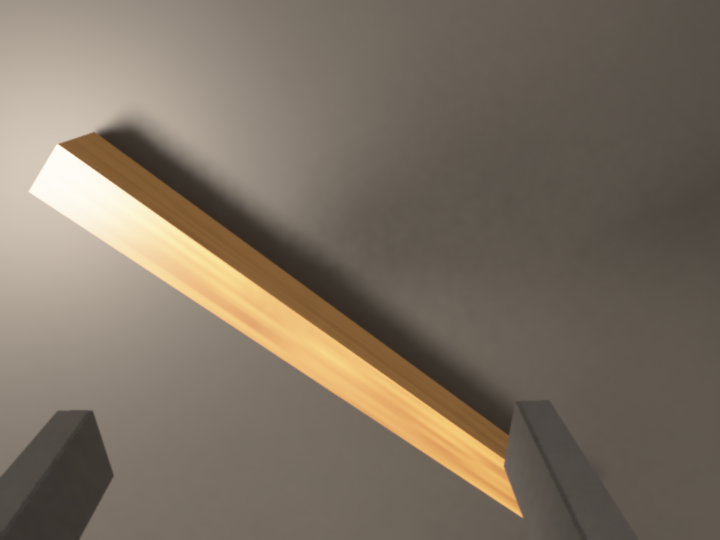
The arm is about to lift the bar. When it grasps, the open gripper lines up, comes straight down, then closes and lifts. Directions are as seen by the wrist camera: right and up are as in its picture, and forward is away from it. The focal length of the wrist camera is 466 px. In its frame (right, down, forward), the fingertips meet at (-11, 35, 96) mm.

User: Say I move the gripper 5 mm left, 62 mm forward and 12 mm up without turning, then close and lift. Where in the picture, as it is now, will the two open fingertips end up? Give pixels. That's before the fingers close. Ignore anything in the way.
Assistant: (189, 338) and (434, 333)

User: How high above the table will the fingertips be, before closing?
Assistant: 7 mm

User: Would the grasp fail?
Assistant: No.

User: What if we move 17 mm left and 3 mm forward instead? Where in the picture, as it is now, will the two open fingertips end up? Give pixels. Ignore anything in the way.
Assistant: (32, 438) and (424, 429)

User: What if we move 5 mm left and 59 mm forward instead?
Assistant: (187, 377) and (437, 372)

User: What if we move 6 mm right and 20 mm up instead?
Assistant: (133, 347) and (536, 339)

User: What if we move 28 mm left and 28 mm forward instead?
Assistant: (56, 404) and (370, 397)

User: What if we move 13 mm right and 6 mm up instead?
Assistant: (169, 413) and (572, 404)

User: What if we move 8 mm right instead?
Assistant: (143, 443) and (547, 434)

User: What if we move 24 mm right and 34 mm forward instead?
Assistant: (257, 398) and (555, 391)

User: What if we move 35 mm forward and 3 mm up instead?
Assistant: (173, 386) and (469, 380)
